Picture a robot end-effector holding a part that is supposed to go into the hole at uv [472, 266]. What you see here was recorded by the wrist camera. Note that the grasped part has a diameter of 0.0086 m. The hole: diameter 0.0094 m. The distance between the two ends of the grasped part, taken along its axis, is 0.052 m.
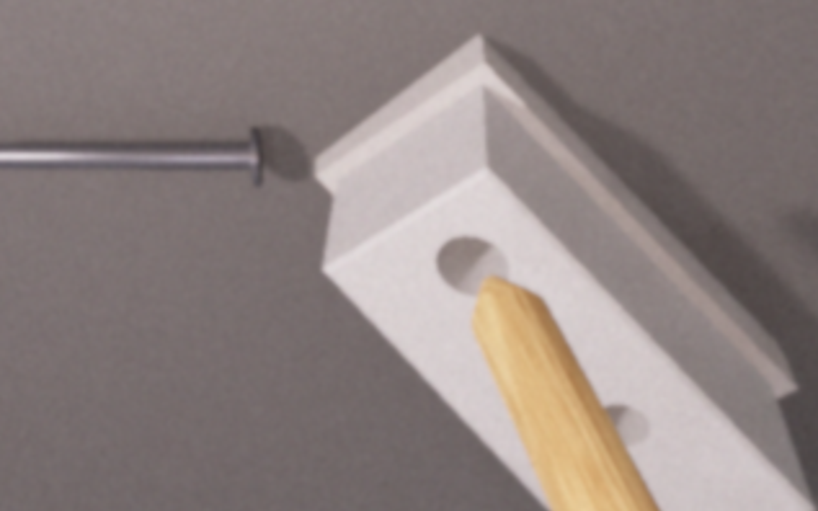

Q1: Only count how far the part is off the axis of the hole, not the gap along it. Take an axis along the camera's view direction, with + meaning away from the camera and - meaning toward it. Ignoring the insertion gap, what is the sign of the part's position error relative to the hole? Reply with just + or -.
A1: -

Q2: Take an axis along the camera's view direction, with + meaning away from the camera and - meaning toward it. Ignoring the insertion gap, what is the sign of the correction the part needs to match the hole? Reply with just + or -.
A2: +

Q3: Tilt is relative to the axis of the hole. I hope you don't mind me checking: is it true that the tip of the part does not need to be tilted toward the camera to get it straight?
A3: Yes

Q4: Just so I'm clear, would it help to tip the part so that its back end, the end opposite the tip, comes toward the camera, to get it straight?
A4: Yes

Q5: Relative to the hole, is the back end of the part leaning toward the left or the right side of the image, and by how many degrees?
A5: Toward the right side, 18 degrees

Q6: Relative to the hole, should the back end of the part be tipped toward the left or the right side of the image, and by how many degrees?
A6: Toward the left side, 18 degrees

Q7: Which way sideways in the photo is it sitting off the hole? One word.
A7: right

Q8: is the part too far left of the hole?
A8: no

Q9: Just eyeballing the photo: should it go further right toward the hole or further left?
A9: It should go further left.
